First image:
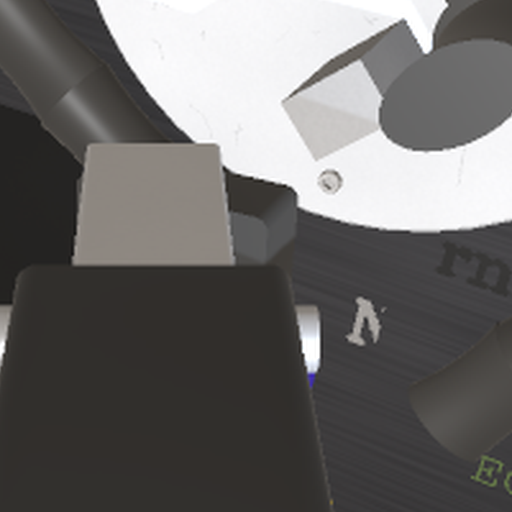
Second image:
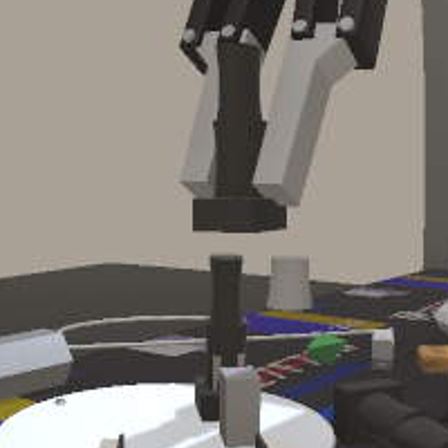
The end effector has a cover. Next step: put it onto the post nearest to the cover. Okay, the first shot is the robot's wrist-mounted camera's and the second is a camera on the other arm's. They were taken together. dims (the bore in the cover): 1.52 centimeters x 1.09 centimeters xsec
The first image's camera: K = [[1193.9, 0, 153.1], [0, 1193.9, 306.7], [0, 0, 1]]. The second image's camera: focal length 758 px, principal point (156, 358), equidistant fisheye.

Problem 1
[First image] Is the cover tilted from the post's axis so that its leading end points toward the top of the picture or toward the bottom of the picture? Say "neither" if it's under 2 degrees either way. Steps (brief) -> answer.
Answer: Leading end at (201, 239)
10 mm back along its center line: (165, 274)
If it were straight, that would be at (165, 274)
The difference has a component of 0.0 px toward the bottom of the picture
At about 7.43 px/mm, that's 0.0 / 7.43 = 0.0 mm
Its tail end leans asin(0.0 / 10) = 0° that way
=> neither
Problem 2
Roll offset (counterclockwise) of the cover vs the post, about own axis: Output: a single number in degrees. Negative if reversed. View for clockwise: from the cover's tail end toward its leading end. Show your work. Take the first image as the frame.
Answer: Across its leading end, its midline runs from (115, 217) to (293, 262)
Matched to the post, that would run from (133, 272) to (278, 202)
So it's rolled about 38° clockwise
=> -38
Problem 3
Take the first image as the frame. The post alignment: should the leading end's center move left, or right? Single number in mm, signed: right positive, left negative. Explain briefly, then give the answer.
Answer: Leading end at (201, 239), post at (337, 111)
Gap along the axis ≈ 44.2 mm
Pushed straight on, it lands at (327, 116)
Its miss has a component of 9.5 px left
Scale that way ≈ 6.38 px/mm
Offset = 9.5 / 6.38 = 1.5 mm
=> +1.5
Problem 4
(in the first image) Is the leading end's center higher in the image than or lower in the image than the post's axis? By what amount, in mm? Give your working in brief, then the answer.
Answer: Leading end at (201, 239), post at (337, 111)
Gap along the axis ≈ 44.2 mm
Pushed straight on, it lands at (327, 116)
Its miss has a component of 6.8 px toward the bottom of the picture
Scale that way ≈ 6.24 px/mm
Offset = 6.8 / 6.24 = 1.1 mm
=> 1.1 mm lower
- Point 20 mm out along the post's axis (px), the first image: (287, 160)
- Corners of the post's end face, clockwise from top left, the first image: (280, 102), (359, 59), (396, 121), (315, 161)
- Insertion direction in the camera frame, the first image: [0.46, -0.46, 0.76]
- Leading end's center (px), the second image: (241, 229)
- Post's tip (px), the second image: (239, 372)
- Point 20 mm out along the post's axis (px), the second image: (240, 309)
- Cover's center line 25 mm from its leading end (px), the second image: (240, 145)
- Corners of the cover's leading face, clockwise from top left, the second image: (190, 231), (231, 226), (288, 228), (252, 233)
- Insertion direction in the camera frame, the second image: [0.02, 0.97, 0.23]
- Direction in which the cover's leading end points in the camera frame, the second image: [0.02, 0.97, 0.23]
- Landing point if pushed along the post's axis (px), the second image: (240, 374)
